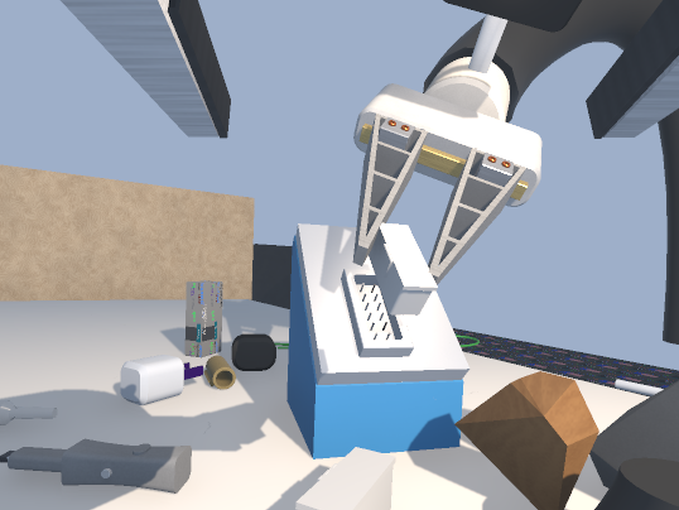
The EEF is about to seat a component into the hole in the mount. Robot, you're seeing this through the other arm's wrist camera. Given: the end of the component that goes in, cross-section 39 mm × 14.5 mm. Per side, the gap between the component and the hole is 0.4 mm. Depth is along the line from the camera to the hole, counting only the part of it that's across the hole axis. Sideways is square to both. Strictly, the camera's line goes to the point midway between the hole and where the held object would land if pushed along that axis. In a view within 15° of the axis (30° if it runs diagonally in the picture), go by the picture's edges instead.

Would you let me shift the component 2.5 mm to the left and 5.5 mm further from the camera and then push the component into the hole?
No. That move goes the wrong way. Move the component 2.5 mm to the left and 5.5 mm nearer to the camera. Then guide it straight in.
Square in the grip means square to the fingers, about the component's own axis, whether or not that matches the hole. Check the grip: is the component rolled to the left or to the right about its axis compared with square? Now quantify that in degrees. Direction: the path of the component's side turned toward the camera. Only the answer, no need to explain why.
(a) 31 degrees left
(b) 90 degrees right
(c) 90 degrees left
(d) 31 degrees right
d
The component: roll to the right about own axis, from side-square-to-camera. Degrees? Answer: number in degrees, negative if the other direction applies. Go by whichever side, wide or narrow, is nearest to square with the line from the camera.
33
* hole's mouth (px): [376, 305]
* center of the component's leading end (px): [392, 282]
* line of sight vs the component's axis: 51 degrees
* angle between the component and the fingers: 87 degrees
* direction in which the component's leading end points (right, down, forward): [-0.24, 0.70, 0.68]
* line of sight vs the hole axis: 45 degrees
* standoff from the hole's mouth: 11.5 mm
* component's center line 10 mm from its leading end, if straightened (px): [399, 267]
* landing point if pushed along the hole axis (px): [385, 299]
